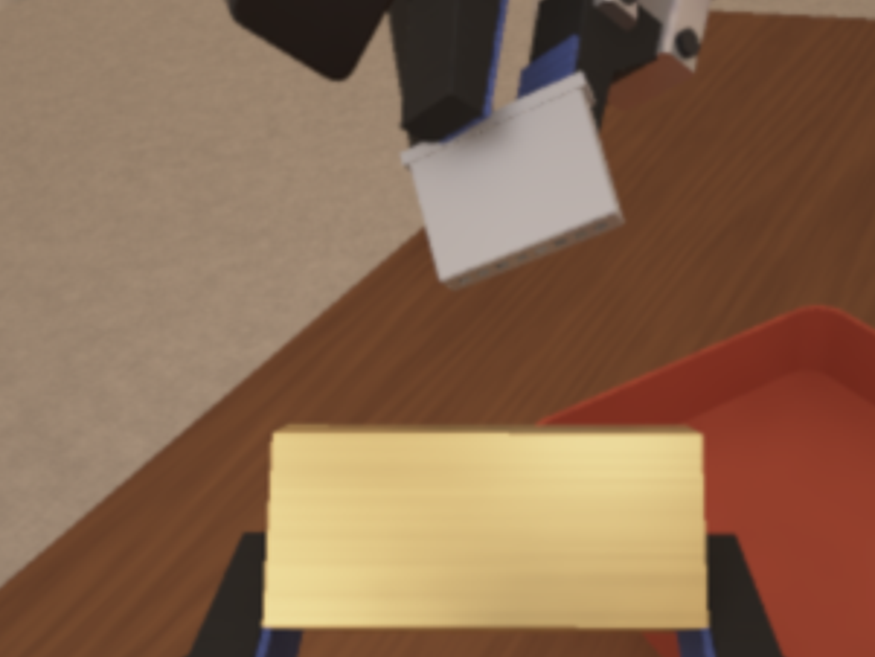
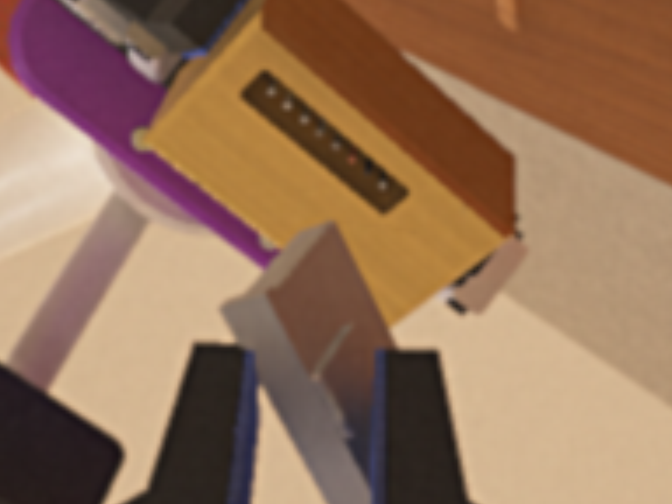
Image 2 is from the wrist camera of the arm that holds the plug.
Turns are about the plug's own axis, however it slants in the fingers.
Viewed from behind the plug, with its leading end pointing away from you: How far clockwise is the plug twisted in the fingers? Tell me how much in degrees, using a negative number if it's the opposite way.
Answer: -29
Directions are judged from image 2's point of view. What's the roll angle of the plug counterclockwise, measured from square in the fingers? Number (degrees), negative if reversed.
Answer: +29
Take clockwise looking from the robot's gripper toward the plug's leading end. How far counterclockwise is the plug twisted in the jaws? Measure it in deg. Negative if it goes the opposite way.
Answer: +29
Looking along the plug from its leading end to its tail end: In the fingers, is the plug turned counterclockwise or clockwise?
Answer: Clockwise
